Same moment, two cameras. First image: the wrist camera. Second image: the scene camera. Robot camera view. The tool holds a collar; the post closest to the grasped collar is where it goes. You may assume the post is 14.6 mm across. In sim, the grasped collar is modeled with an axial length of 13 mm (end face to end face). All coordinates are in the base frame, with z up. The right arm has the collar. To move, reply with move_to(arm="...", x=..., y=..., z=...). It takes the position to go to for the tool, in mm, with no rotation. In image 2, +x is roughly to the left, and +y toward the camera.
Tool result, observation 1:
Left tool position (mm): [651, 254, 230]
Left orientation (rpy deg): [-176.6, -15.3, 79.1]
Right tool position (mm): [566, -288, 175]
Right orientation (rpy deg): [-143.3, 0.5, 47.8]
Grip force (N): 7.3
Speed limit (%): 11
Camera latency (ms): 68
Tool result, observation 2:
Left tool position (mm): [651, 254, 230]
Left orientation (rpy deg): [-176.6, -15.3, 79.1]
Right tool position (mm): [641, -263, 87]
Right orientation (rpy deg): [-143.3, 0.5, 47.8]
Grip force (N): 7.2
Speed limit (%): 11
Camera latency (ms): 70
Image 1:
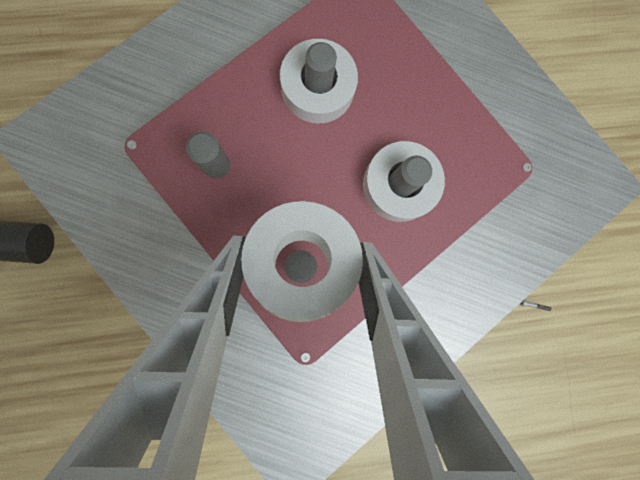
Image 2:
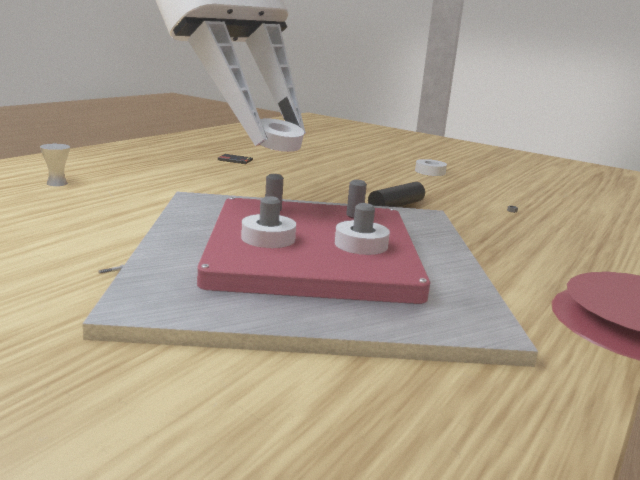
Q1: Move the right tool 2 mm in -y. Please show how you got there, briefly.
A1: Now at [641, -263, 87]
Move by [0, -2, 0]
x: 641 + 0 = 641
y: -263 - 2 = -265
z: 87 + 0 = 87
Final answer: move_to(arm="right", x=641, y=-265, z=87)

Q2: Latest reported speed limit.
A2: 11%

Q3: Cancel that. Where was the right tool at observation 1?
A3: [566, -288, 175]

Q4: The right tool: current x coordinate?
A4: 641
